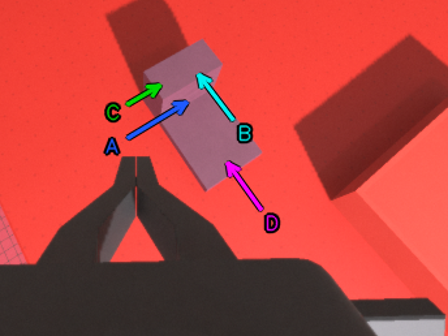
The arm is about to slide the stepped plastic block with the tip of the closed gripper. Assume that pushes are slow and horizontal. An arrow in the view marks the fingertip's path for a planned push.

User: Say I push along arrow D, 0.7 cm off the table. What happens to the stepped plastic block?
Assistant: It slides along with almost no turn.

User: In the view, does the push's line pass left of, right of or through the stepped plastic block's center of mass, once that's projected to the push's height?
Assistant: Through it

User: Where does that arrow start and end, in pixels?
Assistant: From (260, 209) to (228, 163)
